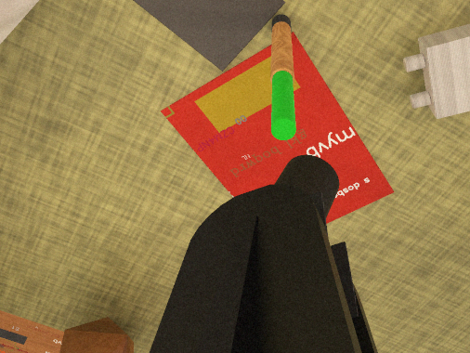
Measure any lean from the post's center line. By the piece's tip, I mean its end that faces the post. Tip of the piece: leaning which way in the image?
Right
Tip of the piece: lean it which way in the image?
Left
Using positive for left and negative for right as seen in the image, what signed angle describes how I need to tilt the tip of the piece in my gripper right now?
21°
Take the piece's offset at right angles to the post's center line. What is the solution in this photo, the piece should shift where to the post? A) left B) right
A
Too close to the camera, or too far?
Too close.
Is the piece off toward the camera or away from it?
toward
